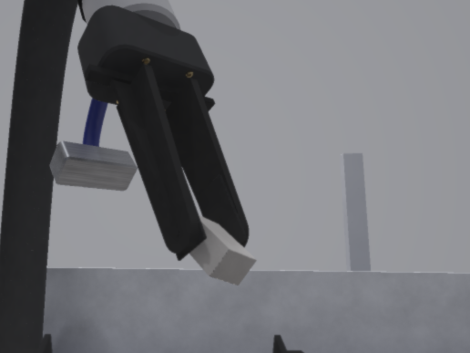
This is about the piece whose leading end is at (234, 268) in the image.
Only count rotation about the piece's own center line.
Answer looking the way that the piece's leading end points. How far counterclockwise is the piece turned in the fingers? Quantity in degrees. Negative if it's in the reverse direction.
+16
